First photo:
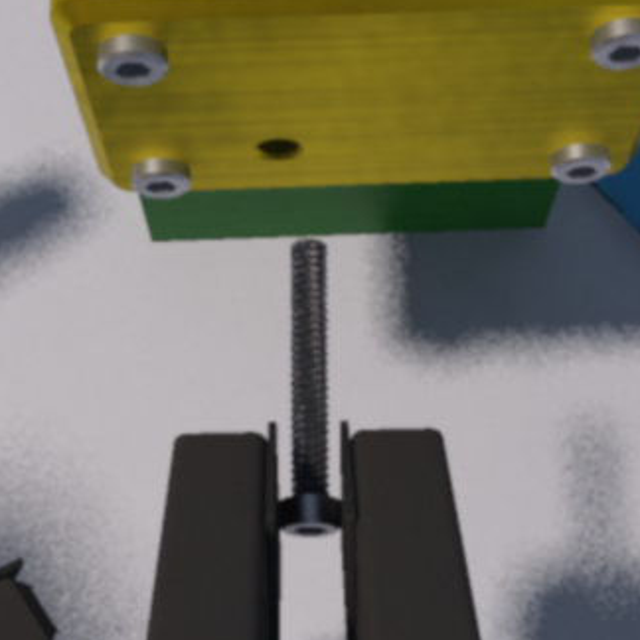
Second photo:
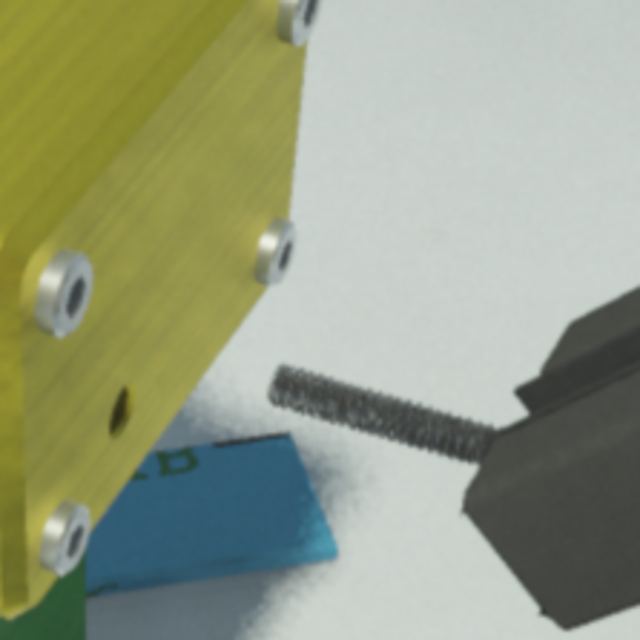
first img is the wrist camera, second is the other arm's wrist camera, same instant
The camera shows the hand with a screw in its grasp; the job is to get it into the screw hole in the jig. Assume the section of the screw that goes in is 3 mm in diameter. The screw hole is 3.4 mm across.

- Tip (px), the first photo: [308, 245]
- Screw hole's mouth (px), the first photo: [278, 150]
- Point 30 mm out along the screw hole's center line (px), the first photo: [292, 507]
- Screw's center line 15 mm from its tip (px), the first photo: [309, 429]
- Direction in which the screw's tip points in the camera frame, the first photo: [-0.01, -0.96, 0.27]
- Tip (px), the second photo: [276, 383]
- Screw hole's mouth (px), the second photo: [122, 411]
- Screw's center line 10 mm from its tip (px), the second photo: [416, 425]
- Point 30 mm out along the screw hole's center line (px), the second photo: [535, 548]
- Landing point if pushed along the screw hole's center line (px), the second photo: [137, 339]
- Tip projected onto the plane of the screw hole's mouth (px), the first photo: [303, 123]

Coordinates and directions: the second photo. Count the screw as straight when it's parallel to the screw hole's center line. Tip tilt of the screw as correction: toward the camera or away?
As correction, the tip should be tilted 3° toward the camera.

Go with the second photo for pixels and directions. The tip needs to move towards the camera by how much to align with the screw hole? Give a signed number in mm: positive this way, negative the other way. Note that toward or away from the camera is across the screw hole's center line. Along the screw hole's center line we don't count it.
-1.5

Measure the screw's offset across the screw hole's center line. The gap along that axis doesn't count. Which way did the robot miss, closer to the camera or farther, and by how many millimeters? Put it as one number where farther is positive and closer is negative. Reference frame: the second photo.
-1.5 mm
